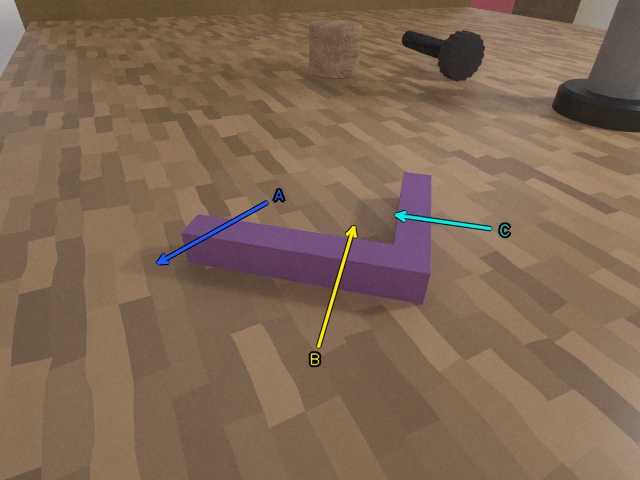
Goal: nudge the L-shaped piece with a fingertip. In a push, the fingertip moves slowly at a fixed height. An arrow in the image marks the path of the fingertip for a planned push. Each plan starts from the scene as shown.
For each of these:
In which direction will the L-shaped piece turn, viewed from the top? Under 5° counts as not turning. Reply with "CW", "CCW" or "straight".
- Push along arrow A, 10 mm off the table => CCW
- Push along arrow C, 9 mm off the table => CCW
